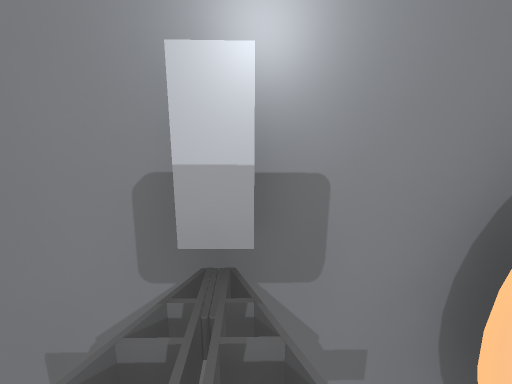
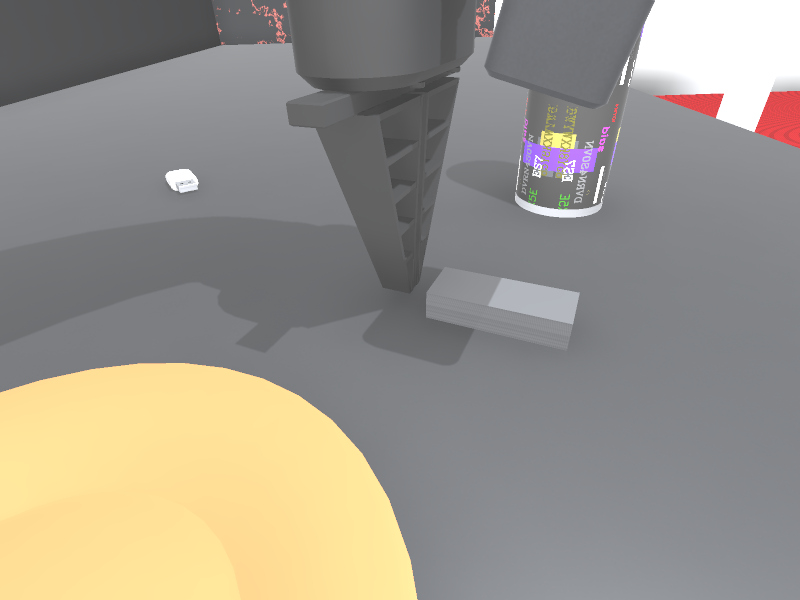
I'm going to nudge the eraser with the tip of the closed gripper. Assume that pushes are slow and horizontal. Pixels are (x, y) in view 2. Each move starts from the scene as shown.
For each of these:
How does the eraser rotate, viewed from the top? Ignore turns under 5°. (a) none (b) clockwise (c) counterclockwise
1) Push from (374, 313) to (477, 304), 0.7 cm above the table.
b
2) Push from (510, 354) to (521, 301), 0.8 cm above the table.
c
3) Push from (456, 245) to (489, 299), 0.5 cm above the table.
c
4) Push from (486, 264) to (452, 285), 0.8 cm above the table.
c
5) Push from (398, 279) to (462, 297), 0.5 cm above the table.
a
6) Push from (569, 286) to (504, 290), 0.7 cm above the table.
a
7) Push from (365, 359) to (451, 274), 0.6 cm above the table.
b
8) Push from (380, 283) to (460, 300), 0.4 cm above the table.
a
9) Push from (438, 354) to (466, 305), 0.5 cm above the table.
b
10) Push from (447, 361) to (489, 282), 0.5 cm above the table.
b
